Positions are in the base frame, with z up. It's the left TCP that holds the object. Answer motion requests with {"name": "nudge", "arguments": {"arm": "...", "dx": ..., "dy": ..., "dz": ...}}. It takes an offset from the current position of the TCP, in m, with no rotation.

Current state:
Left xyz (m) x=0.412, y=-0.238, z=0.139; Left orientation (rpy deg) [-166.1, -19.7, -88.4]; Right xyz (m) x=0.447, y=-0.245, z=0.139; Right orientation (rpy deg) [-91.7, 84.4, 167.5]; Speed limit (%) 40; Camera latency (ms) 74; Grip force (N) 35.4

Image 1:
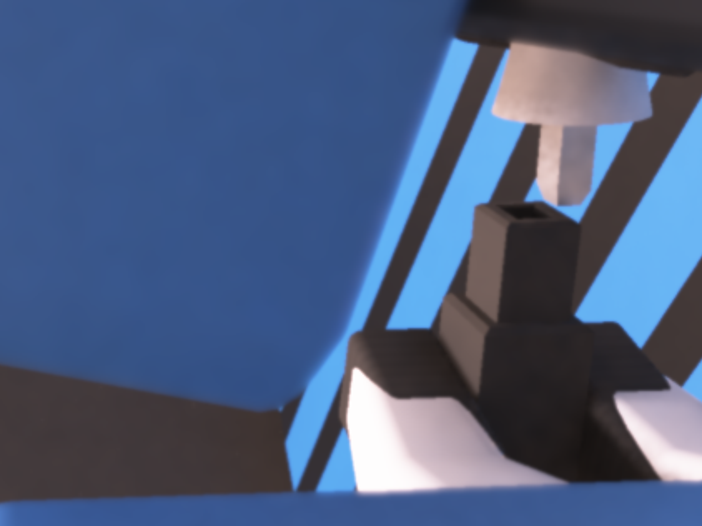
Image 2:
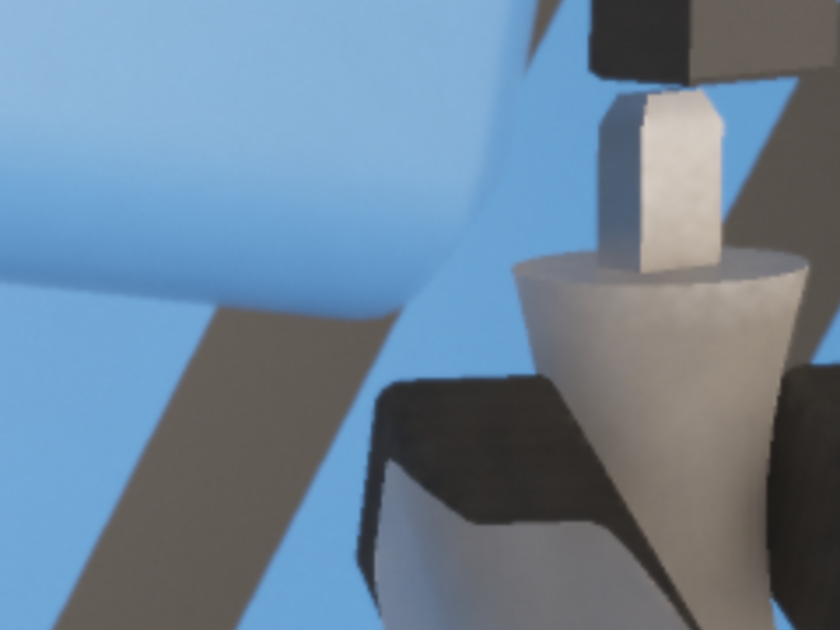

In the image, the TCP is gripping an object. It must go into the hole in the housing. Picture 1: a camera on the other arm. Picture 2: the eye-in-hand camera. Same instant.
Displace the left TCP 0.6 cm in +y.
{"name": "nudge", "arguments": {"arm": "left", "dx": 0.000, "dy": 0.006, "dz": 0.000}}

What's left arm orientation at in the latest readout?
[-166.1, -19.7, -88.4]
